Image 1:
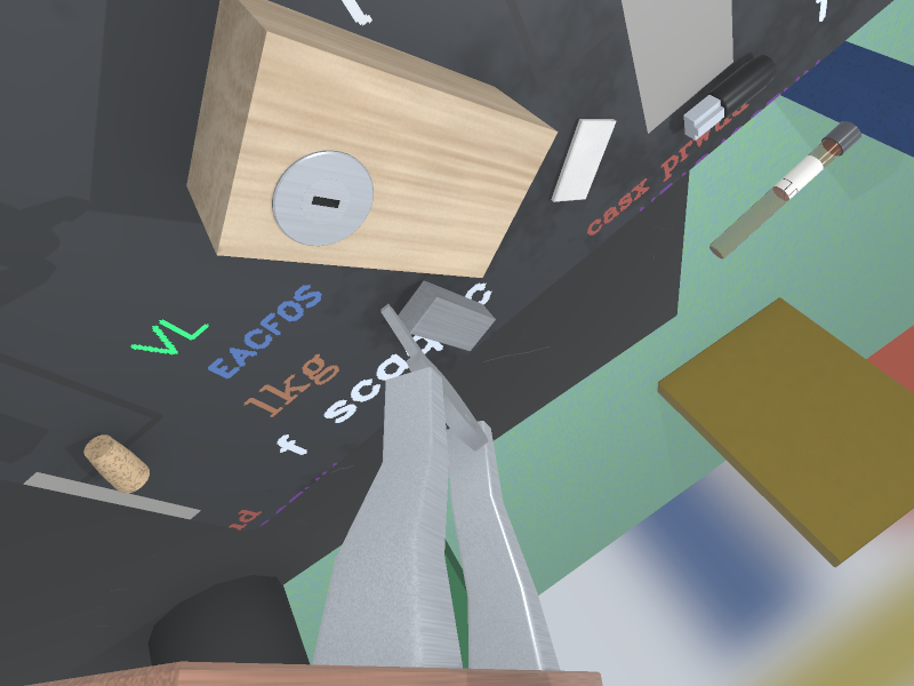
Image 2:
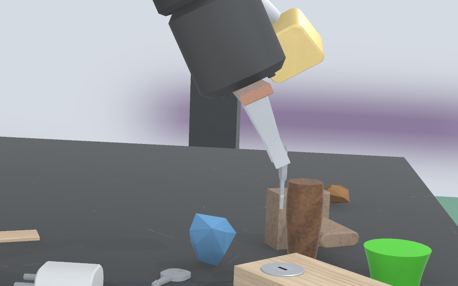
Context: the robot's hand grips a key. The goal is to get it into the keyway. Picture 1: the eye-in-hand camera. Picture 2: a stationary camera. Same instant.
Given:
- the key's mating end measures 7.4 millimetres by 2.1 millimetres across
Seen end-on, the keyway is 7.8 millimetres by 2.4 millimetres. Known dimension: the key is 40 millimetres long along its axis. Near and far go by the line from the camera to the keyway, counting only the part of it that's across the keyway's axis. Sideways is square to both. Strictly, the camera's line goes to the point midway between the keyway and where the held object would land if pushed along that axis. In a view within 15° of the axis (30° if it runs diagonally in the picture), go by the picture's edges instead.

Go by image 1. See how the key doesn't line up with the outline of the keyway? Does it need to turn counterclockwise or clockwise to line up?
counterclockwise

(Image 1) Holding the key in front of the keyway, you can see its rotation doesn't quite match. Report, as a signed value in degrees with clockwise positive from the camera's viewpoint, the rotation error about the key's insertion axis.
+37 degrees

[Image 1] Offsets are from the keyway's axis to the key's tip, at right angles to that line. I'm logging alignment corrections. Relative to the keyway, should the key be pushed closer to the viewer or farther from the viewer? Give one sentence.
It should be pushed closer to the viewer.

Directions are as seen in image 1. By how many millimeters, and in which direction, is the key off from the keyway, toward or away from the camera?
4.6 mm away from the camera

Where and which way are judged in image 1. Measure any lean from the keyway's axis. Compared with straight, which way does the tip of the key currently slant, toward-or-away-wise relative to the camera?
Toward the camera

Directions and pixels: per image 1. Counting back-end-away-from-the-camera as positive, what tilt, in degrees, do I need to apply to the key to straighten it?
-3 degrees
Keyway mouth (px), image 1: [325, 202]
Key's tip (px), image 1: [386, 308]
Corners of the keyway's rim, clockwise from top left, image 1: [313, 195], [340, 200], [337, 208], [311, 204]
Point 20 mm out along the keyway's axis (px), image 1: [354, 242]
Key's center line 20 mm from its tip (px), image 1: [426, 369]
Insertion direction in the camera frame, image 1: [-0.49, -0.64, 0.59]
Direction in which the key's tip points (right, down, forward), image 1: [-0.49, -0.67, 0.55]
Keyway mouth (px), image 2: [282, 268]
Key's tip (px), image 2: [281, 208]
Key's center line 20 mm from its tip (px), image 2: [282, 177]
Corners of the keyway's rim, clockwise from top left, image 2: [277, 267], [279, 266], [288, 269], [285, 270]
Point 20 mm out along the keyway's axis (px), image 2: [284, 238]
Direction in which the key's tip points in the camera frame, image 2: [-0.02, 0.98, 0.19]
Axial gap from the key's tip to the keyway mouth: 40.1 mm
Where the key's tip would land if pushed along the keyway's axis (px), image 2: [278, 270]
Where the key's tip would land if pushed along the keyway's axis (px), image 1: [325, 219]
